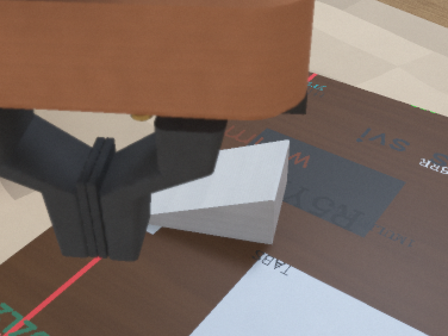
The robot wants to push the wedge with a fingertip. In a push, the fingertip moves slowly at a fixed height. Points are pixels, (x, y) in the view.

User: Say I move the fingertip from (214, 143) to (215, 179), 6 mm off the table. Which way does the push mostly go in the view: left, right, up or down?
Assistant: down

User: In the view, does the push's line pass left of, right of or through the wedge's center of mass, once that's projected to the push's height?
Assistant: Left of it

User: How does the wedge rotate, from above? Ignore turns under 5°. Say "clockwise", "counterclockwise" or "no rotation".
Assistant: counterclockwise
